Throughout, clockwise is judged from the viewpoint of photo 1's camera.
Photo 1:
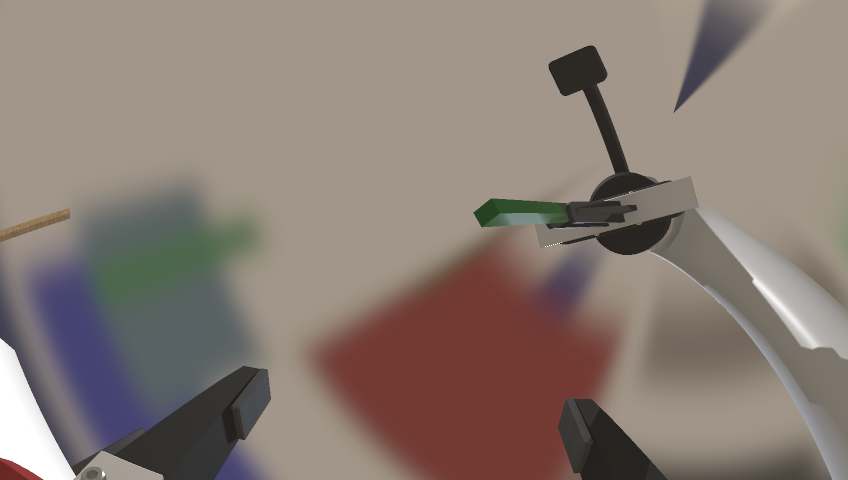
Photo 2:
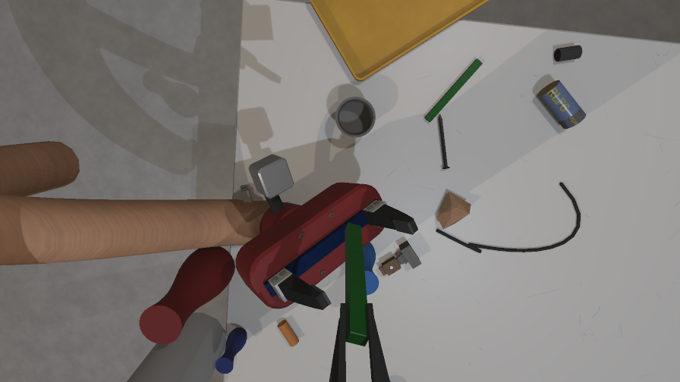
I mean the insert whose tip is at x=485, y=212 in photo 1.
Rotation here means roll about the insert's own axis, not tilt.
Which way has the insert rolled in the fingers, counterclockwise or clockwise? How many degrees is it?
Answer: Counterclockwise, 19 deg
